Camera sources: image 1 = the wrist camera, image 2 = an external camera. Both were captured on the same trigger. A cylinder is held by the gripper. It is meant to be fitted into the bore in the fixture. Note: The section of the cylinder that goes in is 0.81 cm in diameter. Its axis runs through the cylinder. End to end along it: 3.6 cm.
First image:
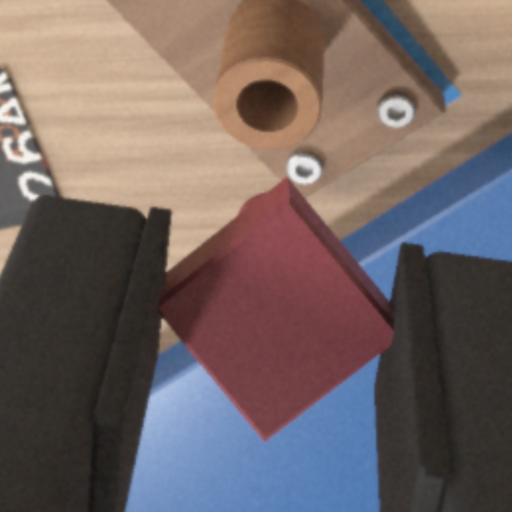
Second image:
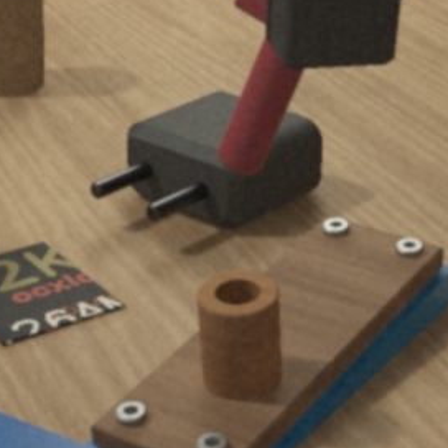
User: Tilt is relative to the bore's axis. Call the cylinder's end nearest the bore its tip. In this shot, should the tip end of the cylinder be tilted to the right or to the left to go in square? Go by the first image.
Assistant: It should be tilted to the right.
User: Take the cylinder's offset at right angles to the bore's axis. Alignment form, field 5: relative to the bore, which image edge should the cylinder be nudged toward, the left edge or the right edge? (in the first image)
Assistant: Left edge
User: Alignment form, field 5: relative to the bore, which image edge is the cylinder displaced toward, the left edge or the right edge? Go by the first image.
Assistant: Right edge
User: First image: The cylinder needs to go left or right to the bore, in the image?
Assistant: Left
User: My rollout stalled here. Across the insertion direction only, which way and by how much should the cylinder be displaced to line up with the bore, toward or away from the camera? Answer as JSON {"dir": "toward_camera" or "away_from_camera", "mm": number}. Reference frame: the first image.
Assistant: {"dir": "away_from_camera", "mm": 1}
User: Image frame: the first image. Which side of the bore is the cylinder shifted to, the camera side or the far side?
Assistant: The camera side, 1 mm.
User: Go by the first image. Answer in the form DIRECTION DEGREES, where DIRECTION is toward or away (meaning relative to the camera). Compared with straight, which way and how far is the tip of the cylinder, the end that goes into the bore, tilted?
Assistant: away 24.0
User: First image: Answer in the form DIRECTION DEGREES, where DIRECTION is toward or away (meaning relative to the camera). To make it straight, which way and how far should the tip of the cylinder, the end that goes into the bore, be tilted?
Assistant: toward 24.0
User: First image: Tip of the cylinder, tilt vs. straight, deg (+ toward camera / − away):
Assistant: -24.0°
